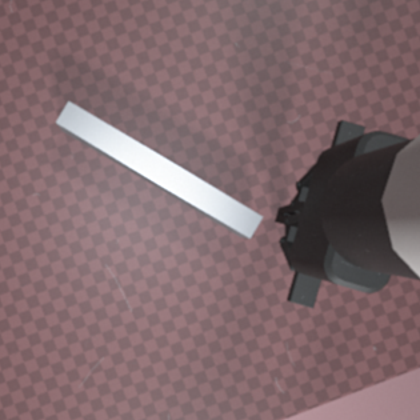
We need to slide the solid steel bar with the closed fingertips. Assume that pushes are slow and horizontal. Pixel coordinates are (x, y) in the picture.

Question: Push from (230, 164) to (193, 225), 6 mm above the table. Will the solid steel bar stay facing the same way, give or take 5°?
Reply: No.

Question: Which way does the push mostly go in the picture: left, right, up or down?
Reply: down
